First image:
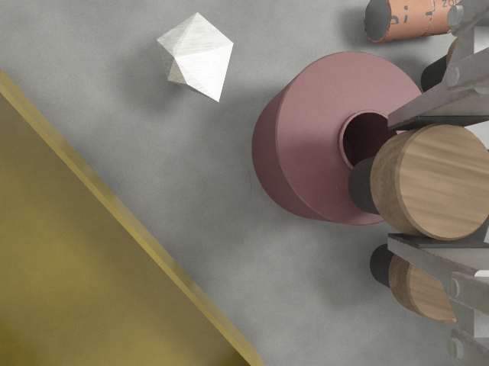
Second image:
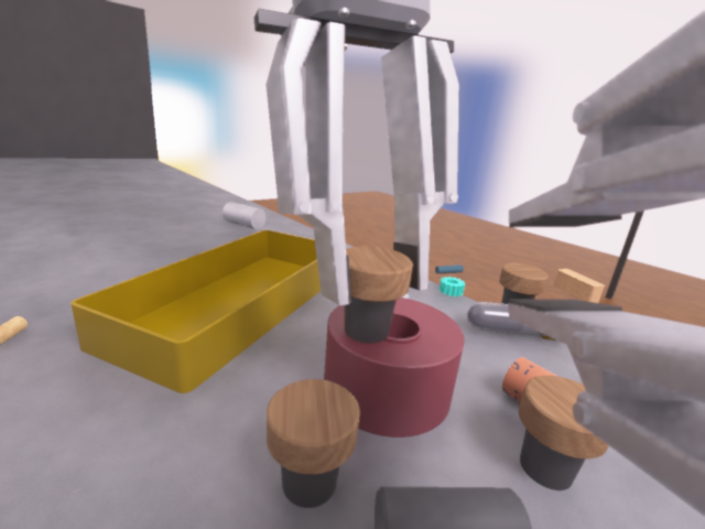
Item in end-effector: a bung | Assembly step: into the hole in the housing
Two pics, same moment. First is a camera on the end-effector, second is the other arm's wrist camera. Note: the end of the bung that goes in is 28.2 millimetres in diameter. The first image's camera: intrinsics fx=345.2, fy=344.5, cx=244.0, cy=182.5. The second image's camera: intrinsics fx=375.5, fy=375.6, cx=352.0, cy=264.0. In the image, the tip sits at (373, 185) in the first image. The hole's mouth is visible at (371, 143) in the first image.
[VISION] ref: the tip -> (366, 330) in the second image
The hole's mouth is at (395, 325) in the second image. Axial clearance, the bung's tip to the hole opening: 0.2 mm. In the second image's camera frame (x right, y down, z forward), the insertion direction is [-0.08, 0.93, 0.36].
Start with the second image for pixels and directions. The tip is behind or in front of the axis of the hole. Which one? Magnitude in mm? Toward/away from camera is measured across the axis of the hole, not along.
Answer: in front, 11 mm

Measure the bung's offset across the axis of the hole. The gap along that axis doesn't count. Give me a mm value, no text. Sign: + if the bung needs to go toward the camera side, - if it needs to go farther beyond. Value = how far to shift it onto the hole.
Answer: -11

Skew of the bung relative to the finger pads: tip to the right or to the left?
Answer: left

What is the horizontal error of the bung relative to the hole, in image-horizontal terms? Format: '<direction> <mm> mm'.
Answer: left 16 mm

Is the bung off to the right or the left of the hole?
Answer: It's off to the left.

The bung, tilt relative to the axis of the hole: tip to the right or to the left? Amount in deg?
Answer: 0°
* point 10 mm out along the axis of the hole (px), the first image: (384, 139)
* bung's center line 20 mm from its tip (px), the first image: (402, 183)
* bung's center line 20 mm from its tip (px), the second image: (370, 298)
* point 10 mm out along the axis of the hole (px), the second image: (397, 310)
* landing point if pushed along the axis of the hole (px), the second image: (366, 331)
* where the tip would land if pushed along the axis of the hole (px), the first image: (372, 185)
